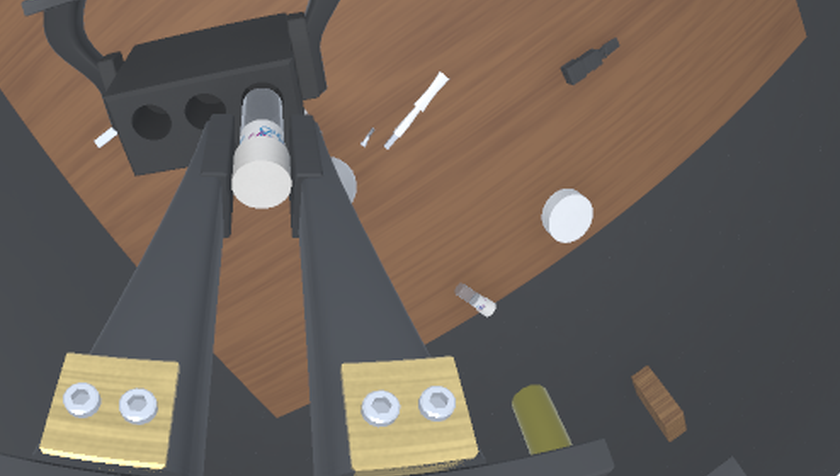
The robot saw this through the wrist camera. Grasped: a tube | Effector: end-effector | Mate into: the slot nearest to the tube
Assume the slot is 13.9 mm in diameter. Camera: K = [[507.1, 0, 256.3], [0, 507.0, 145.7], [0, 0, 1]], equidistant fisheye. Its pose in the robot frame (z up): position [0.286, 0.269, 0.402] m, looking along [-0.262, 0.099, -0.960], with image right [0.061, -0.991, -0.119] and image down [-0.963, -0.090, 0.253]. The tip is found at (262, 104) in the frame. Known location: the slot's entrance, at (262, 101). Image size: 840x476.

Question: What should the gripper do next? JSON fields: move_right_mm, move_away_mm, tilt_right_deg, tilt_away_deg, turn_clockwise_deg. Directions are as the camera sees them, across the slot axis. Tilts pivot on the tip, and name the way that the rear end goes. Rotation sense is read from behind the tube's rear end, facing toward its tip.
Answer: {"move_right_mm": 0.0, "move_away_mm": 0.0, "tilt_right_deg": 0, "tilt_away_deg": 0, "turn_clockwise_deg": 0}
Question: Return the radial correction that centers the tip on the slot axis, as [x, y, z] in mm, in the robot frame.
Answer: [0.0, 0.0, 0.0]
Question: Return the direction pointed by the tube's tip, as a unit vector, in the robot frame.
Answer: [0.30, 0.12, -0.95]
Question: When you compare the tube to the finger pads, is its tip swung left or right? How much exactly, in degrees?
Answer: 0.0°
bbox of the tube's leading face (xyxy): [244, 88, 279, 119]
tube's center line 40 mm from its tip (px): (261, 177)
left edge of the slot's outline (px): (240, 101)
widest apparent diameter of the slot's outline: 43 px
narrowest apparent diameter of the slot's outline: 38 px
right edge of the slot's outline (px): (283, 101)
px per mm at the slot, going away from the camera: 2.7
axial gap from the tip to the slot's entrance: 0.002 m
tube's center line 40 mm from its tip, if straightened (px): (261, 177)
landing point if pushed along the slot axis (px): (262, 101)
